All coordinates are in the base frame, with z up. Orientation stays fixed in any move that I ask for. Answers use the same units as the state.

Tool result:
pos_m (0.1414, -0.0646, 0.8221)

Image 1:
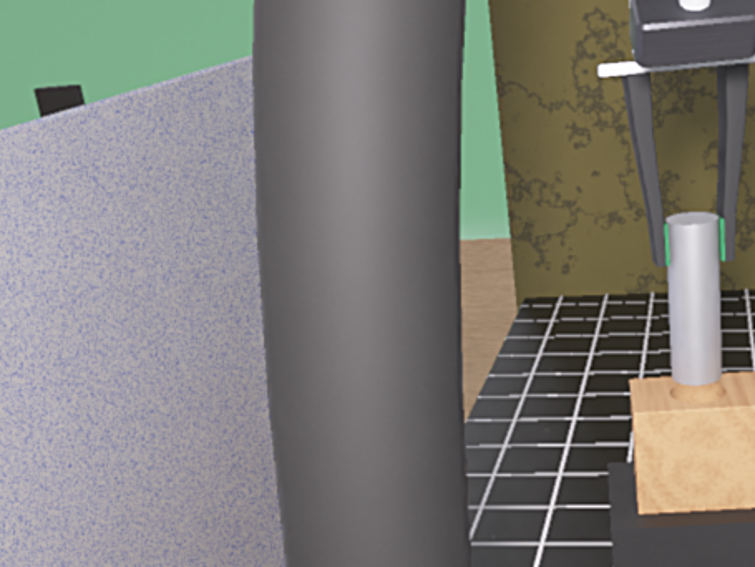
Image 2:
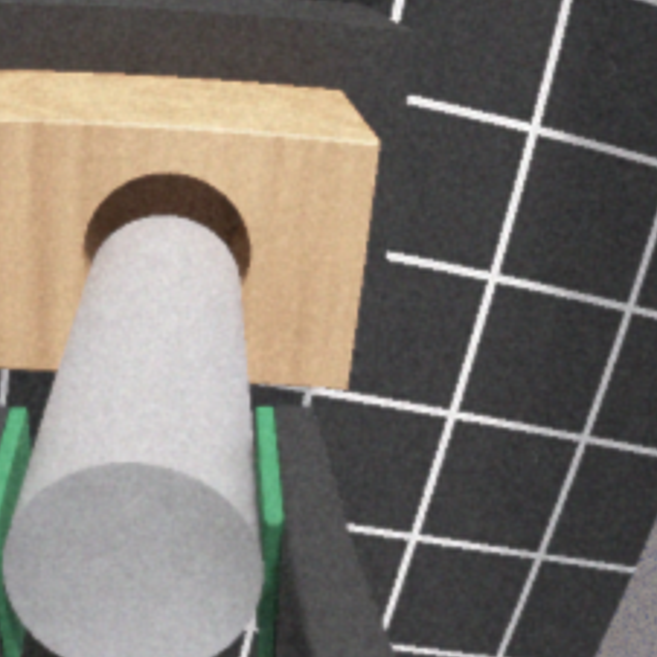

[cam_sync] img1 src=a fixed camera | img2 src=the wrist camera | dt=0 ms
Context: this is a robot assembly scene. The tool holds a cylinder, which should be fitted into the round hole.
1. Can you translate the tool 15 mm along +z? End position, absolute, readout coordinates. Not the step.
(0.1414, -0.0646, 0.8371)
